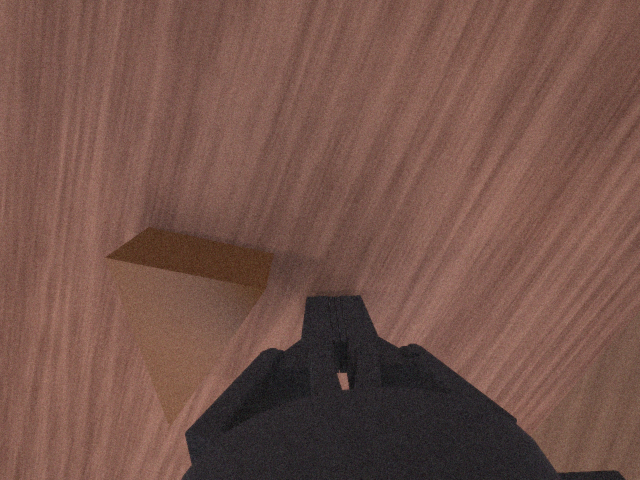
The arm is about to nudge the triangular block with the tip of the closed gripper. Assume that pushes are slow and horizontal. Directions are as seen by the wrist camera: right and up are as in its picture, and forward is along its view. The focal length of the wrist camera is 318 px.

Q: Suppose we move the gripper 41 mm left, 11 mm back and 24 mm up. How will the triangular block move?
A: It slides, and turns counterclockwise by about 40° (seen from above).
